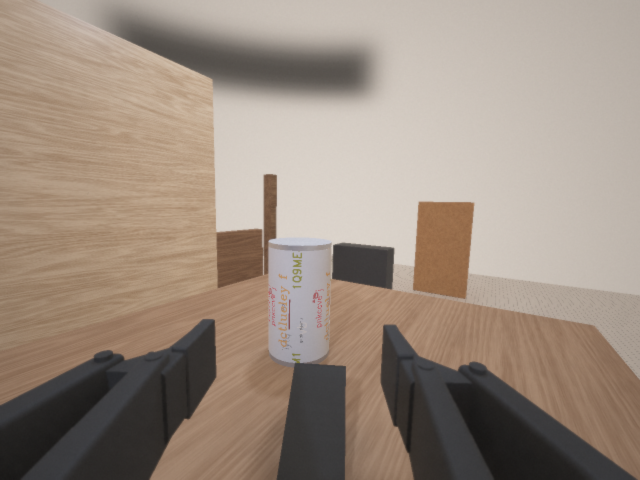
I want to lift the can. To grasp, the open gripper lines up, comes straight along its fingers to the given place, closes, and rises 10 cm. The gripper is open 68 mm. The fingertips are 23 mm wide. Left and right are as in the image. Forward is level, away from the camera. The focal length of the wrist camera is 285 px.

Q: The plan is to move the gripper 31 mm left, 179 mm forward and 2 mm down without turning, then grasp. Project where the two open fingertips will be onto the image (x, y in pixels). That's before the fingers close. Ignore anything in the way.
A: (249, 262) and (314, 264)

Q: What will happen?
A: A finger hits the can on the way in.
